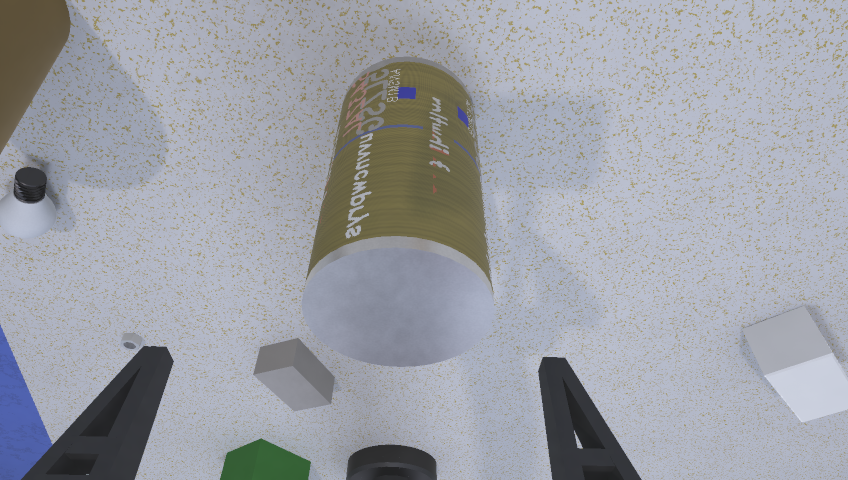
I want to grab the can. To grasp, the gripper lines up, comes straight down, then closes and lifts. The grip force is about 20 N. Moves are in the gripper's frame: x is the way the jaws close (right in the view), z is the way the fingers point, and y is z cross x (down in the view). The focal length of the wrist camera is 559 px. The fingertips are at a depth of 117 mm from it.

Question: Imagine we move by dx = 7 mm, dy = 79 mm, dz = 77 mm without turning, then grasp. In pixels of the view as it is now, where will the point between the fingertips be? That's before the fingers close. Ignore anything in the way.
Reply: (401, 305)

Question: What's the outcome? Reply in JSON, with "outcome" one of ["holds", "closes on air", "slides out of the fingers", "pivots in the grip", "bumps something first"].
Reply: {"outcome": "slides out of the fingers"}

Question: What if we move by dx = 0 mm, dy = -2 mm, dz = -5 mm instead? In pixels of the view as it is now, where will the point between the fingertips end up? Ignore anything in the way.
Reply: (354, 374)

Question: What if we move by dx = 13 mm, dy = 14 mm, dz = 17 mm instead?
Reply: (417, 333)

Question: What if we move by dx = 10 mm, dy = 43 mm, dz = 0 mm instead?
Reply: (404, 450)

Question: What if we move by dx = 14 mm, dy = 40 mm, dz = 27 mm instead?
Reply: (420, 356)
